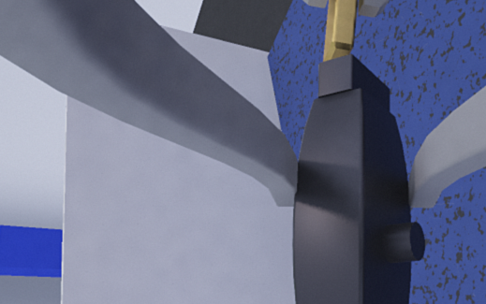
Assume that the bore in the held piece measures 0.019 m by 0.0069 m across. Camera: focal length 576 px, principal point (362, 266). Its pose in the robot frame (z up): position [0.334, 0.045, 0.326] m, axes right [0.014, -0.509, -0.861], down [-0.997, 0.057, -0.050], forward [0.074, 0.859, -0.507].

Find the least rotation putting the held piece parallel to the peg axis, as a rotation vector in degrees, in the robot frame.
[0, 0, -9]

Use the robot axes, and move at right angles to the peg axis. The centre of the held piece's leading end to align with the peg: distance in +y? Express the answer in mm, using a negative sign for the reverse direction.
+3.8
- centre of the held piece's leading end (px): (355, 76)
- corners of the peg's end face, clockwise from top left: (335, 48), (349, 50), (339, 70), (326, 68)

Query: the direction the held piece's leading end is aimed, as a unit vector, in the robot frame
[1.00, 0.07, -0.03]

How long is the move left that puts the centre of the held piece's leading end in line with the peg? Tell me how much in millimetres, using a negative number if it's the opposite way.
+5.5
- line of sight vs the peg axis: 70 degrees

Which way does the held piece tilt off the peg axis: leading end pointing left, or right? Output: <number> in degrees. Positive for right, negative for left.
-4

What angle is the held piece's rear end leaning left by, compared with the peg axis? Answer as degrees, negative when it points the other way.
-4

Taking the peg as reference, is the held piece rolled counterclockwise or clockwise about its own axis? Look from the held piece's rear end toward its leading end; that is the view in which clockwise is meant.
counterclockwise
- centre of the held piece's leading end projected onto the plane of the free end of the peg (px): (357, 59)
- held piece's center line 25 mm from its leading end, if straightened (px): (347, 167)

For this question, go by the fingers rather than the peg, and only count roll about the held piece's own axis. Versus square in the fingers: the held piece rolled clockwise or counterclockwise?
counterclockwise
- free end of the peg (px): (337, 59)
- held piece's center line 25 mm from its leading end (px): (355, 164)

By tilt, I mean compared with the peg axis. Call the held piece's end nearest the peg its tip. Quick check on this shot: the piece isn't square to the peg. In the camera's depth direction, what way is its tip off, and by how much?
Away from the camera, 8°

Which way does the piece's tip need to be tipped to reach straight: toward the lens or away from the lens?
Toward the lens, by 8°.
